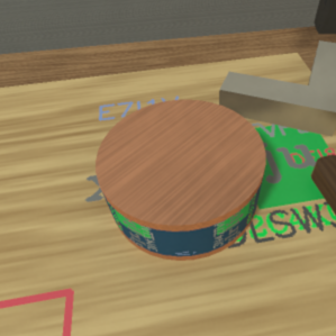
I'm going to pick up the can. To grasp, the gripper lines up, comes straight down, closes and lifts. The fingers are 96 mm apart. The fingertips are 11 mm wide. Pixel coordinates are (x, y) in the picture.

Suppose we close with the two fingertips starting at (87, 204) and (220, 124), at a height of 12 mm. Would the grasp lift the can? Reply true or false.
true
